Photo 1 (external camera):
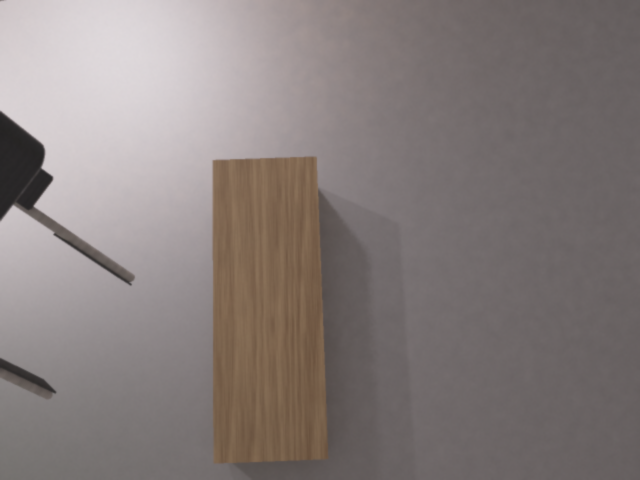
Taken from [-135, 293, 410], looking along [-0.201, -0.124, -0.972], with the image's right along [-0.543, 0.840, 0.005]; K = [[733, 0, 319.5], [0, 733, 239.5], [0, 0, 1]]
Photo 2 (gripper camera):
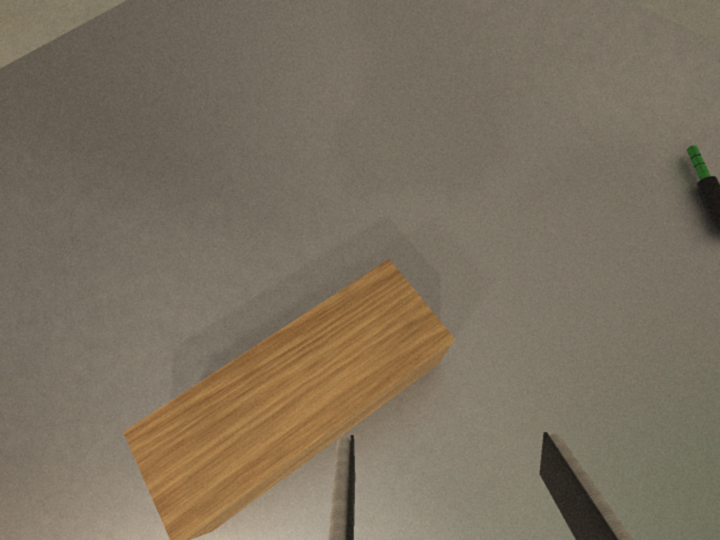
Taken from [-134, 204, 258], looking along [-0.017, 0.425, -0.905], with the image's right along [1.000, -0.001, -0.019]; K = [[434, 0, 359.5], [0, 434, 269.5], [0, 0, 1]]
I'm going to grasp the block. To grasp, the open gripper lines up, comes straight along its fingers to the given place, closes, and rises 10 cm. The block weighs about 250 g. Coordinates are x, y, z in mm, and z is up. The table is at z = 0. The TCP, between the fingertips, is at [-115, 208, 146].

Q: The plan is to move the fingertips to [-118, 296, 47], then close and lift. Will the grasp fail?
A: Yes.
